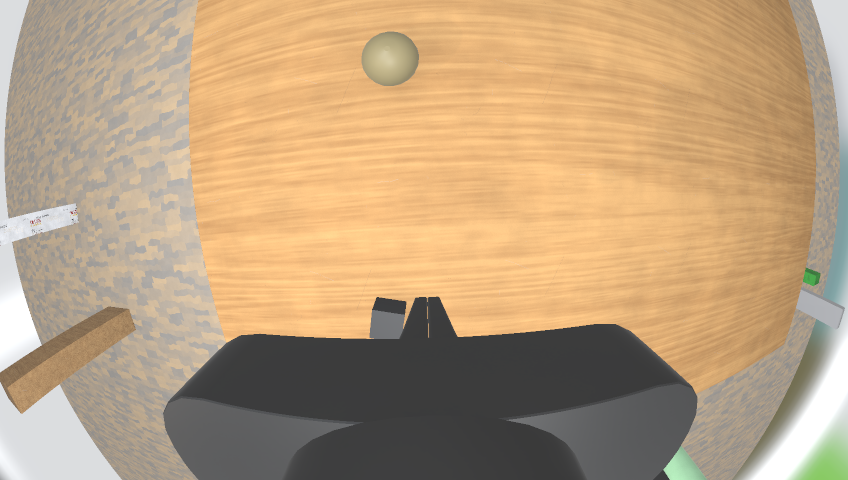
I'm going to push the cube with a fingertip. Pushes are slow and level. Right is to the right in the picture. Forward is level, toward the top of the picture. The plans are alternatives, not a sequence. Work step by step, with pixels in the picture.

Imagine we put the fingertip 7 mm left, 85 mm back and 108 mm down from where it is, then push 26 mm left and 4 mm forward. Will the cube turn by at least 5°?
Center of mass: (388, 319)
Path: (418, 338) to (391, 334)
Looking along the push, its line passes 14 mm left of the center of mass.
Pushing on the left turns it clockwise.
Answer: Yes.

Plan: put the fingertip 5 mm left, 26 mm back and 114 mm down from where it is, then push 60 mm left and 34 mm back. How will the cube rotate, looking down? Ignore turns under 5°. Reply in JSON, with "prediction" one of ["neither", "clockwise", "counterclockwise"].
Center of mass: (388, 319)
Path: (421, 279) to (359, 311)
Looking along the push, its line passes 20 mm right of the center of mass.
Pushing on the right turns it counterclockwise.
Answer: {"prediction": "counterclockwise"}

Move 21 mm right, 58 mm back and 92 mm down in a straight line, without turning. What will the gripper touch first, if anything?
Path of the gripper's tip: (427, 304) to (449, 320)
Height above the table: 128 mm to 35 mm
Nothing is in the way.
Answer: Nothing
